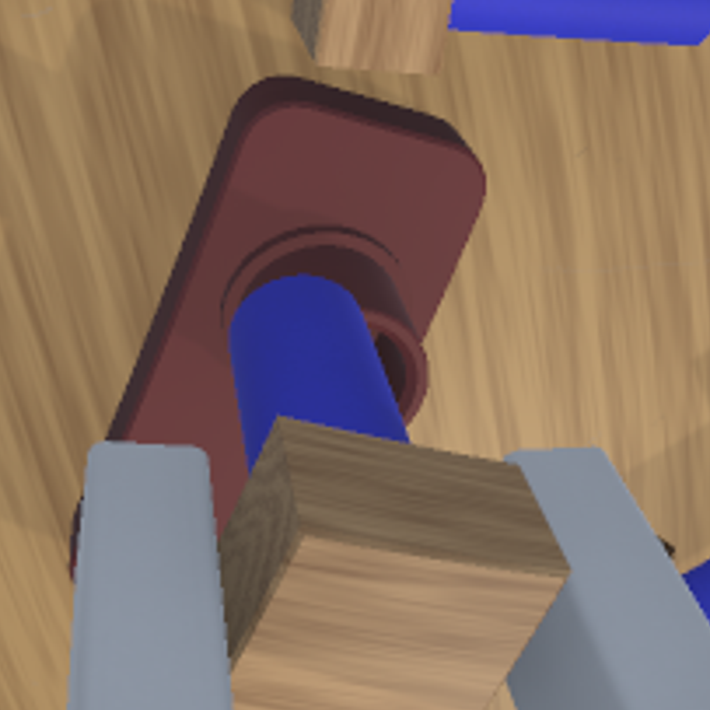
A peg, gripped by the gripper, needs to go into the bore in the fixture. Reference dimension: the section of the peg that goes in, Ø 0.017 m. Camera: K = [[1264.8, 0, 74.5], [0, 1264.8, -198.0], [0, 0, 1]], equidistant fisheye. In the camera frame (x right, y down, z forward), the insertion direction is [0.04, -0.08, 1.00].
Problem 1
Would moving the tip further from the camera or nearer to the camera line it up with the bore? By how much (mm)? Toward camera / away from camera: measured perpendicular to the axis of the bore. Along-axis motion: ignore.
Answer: 14 mm further
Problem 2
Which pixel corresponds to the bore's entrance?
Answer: [339, 388]
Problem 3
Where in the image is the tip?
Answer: [296, 335]
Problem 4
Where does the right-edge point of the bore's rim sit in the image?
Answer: [406, 367]
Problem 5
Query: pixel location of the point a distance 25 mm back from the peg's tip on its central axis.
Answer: [325, 444]
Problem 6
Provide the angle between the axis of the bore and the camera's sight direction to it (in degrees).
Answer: 33
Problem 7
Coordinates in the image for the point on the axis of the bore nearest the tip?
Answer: [348, 417]
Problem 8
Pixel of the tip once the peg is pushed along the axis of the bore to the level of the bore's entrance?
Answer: [289, 308]
